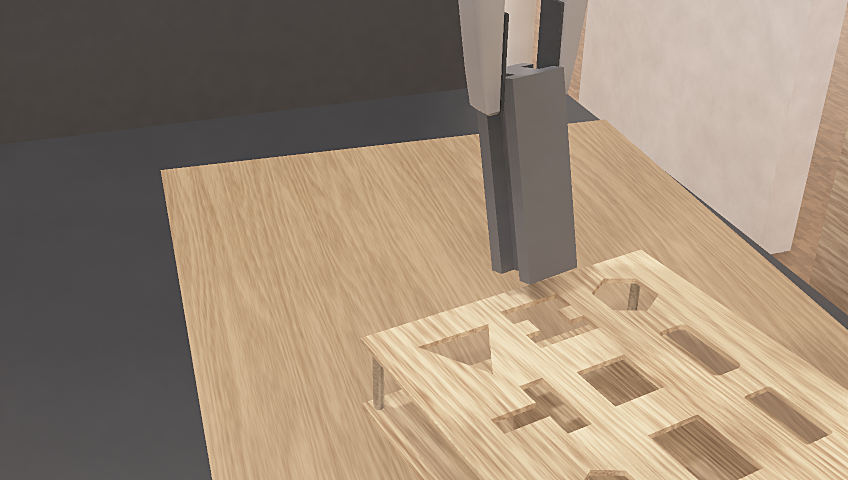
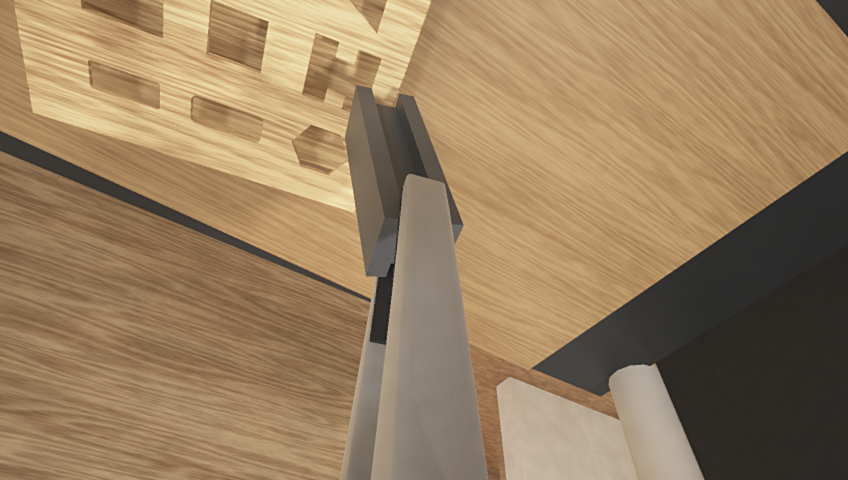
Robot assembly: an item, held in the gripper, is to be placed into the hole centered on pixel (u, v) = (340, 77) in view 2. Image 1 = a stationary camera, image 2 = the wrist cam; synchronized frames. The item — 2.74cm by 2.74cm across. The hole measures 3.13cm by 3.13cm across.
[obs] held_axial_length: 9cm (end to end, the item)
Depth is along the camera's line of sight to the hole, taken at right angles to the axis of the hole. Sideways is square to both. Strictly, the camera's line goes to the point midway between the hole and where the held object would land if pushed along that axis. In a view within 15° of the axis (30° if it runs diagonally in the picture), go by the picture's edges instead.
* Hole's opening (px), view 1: [549, 319]
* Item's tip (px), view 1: [534, 268]
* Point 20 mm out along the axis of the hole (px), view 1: [552, 281]
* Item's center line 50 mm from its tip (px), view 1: [525, 162]
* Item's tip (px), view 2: [378, 117]
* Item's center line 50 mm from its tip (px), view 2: [395, 180]
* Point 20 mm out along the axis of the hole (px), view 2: [333, 94]
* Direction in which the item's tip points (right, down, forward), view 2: [-0.20, -0.69, 0.69]
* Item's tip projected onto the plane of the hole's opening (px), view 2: [380, 106]
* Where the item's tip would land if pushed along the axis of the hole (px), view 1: [532, 291]
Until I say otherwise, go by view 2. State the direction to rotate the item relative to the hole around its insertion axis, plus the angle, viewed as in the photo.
clockwise, 4°
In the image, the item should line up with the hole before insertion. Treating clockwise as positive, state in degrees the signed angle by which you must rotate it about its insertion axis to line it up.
+4°
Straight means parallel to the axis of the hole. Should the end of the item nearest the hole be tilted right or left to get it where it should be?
right
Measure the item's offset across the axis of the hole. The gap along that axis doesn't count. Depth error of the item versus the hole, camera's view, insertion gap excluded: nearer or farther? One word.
farther
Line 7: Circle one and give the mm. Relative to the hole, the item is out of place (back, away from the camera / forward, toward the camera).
Back, away from the camera, 7 mm
